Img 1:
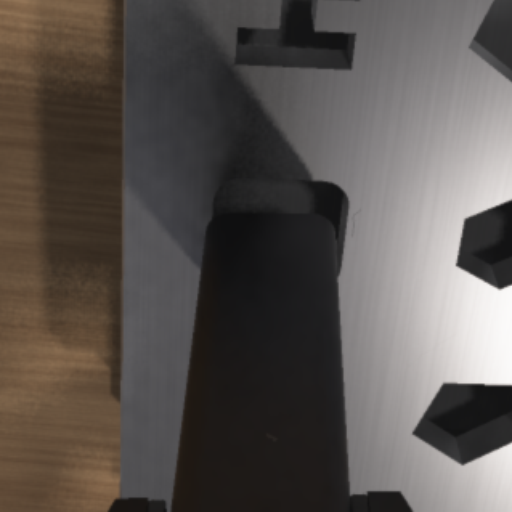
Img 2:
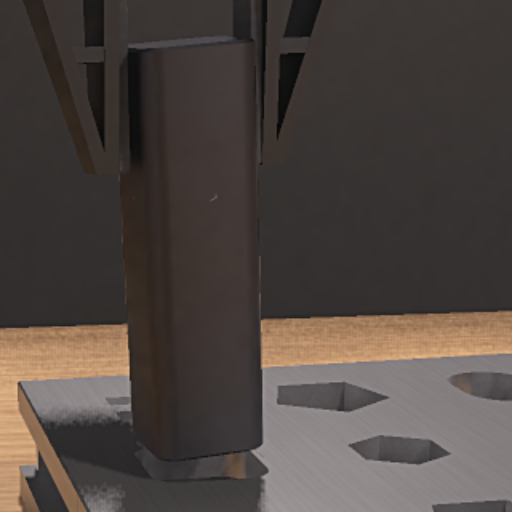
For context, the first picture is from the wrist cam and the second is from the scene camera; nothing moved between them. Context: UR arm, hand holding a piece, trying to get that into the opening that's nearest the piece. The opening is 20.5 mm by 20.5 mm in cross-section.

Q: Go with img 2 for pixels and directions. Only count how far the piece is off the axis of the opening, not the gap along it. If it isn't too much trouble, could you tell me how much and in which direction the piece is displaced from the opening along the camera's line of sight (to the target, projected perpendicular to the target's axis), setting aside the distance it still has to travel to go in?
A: 2.1 mm toward the camera

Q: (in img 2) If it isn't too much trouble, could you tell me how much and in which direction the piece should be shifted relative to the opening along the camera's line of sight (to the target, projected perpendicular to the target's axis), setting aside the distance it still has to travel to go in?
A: 2.1 mm away from the camera

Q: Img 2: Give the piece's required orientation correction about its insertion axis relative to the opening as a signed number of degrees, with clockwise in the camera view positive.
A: 5°

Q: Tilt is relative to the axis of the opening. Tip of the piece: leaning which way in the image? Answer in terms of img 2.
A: Right

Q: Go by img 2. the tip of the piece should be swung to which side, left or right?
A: left

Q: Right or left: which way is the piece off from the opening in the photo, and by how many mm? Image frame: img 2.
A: Left, 0.7 mm

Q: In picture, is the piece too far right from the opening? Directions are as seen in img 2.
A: No

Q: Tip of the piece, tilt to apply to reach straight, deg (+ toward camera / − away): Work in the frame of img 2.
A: 2°

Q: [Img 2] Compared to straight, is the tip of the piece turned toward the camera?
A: No
